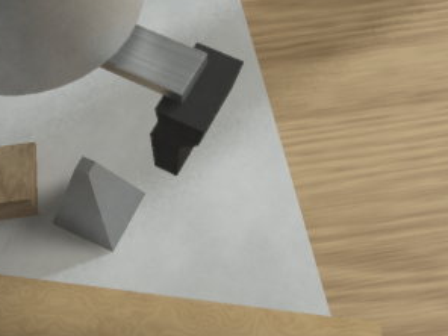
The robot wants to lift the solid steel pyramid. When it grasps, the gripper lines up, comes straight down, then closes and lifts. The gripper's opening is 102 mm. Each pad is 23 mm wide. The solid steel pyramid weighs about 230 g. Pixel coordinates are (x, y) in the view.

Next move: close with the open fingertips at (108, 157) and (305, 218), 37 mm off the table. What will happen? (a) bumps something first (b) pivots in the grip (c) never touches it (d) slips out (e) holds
a
